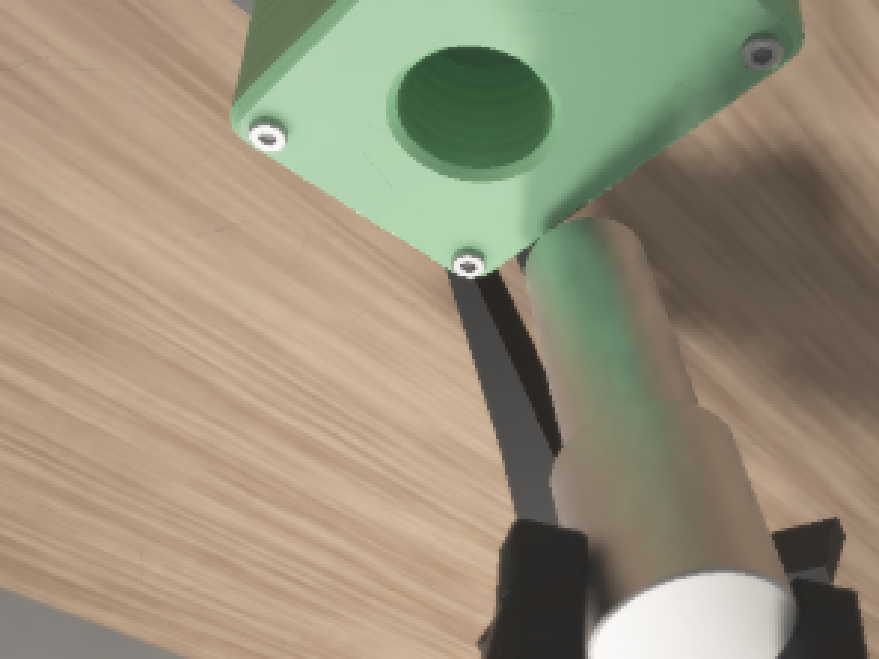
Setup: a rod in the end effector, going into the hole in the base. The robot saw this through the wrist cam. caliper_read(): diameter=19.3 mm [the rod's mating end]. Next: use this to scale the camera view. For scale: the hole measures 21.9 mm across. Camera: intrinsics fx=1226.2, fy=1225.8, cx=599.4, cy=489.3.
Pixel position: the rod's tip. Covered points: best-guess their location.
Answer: [585, 269]
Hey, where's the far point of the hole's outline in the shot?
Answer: [476, 175]
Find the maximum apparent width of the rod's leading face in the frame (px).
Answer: 123 px
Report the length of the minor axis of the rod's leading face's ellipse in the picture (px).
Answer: 99 px
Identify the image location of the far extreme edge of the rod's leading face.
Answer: [584, 318]
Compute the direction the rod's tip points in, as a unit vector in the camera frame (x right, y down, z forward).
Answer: [-0.18, -0.72, 0.67]
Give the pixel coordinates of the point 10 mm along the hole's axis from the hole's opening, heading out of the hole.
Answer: [471, 168]
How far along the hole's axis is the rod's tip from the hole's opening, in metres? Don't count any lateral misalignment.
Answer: 0.0039 m
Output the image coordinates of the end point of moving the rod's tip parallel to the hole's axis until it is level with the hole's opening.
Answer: [585, 250]
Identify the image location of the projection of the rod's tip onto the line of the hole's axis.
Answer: [473, 137]
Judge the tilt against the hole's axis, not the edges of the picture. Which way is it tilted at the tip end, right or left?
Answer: left
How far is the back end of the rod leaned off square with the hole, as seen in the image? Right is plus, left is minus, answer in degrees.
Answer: 9°
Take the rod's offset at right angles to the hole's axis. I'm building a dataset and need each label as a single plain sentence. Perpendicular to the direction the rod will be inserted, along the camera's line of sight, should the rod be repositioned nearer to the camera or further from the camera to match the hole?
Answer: It should be repositioned nearer to the camera.
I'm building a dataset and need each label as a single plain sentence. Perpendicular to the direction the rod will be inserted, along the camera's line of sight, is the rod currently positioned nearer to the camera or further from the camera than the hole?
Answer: It is positioned further from the camera.
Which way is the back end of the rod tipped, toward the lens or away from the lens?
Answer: Toward the lens
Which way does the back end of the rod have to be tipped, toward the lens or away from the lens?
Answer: Away from the lens
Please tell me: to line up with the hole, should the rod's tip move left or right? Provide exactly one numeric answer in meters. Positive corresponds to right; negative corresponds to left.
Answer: -0.0170
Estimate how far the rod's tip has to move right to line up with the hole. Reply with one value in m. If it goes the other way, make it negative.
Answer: -0.0170
